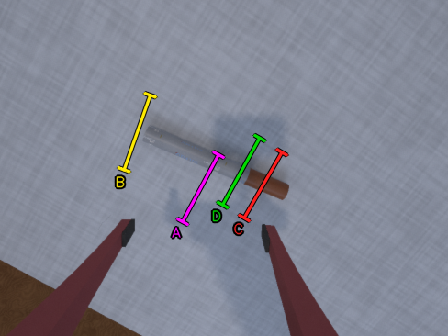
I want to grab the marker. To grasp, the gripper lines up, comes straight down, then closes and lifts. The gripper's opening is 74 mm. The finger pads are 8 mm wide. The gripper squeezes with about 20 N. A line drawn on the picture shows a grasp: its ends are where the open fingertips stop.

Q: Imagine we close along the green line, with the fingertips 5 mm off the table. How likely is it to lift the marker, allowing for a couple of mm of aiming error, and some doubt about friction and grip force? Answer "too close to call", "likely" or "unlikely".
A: likely
